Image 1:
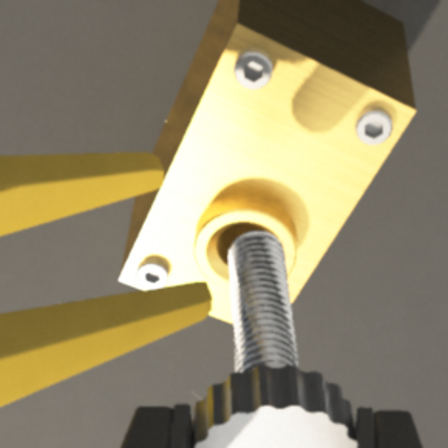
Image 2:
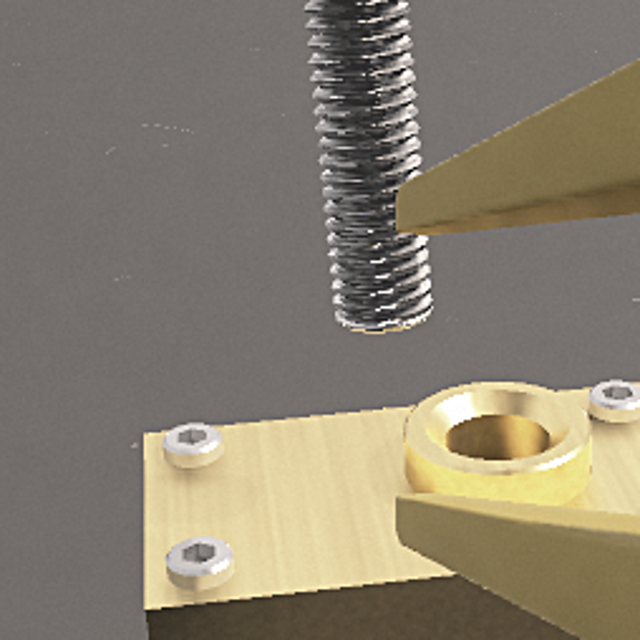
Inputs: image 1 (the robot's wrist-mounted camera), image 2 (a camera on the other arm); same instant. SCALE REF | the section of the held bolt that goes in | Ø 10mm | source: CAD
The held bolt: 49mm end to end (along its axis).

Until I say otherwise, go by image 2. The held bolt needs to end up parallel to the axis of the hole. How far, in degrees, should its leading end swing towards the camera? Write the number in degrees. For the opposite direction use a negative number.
-4
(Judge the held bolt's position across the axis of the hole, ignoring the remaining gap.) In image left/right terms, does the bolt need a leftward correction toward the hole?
No
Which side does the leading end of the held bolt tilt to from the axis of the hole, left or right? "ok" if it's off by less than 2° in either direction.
Right
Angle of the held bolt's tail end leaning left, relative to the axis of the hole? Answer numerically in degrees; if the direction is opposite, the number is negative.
3
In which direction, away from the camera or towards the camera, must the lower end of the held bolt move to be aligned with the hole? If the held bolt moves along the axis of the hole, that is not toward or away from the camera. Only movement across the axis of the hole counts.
Away
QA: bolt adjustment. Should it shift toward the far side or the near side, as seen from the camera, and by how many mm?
Far side, 4.6 mm
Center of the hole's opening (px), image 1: x=245, y=254
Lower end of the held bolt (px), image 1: x=256, y=252
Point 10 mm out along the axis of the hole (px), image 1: x=243, y=287
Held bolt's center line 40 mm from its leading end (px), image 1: x=271, y=419
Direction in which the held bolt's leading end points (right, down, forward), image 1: [-0.07, -0.76, 0.65]
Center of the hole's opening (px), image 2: x=497, y=423
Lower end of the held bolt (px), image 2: x=384, y=315
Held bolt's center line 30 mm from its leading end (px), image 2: x=357, y=12
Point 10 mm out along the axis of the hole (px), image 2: x=497, y=339
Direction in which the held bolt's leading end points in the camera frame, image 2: [0.09, 0.92, 0.38]
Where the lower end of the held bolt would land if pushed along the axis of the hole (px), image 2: x=389, y=447
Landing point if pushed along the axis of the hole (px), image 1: x=259, y=201
